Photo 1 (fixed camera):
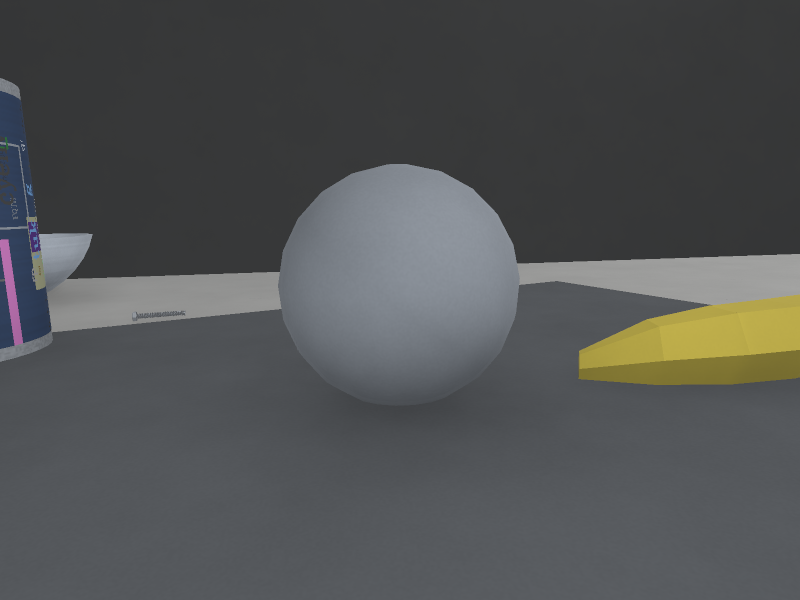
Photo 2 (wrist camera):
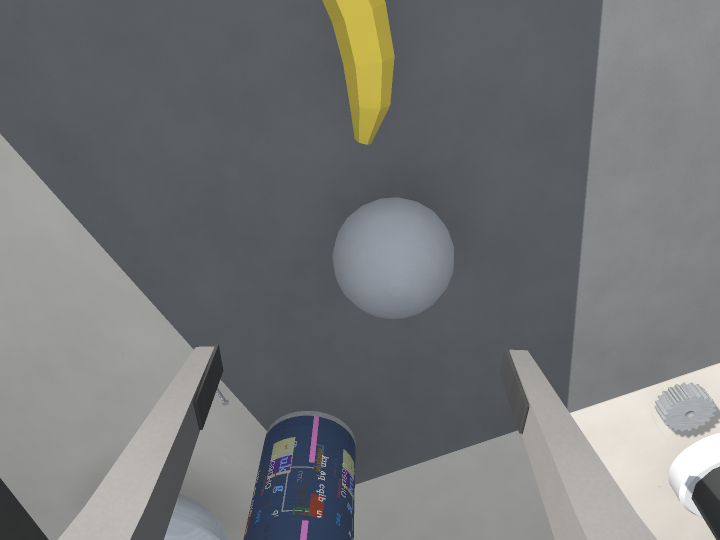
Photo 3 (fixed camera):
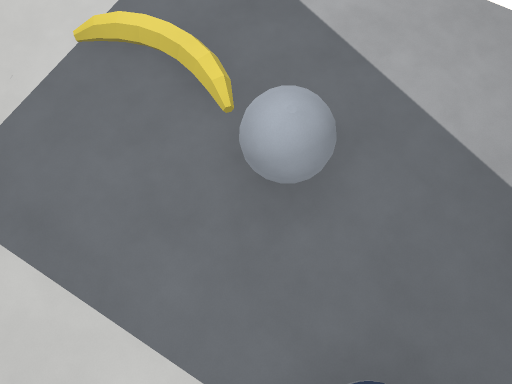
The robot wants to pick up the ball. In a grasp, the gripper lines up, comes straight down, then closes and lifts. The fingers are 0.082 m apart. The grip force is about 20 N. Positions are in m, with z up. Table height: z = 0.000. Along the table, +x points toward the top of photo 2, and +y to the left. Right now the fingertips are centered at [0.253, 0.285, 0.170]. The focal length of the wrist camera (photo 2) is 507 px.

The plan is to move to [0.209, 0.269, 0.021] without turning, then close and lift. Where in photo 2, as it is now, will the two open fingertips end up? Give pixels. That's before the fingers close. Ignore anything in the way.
[321, 247] and [460, 249]

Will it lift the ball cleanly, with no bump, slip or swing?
Yes.

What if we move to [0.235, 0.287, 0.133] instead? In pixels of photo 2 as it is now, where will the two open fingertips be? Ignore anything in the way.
[245, 329] and [465, 332]

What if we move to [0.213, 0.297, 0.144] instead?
[222, 394] and [440, 397]

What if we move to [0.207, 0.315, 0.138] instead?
[181, 393] and [389, 396]

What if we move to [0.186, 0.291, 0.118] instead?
[258, 396] and [441, 398]
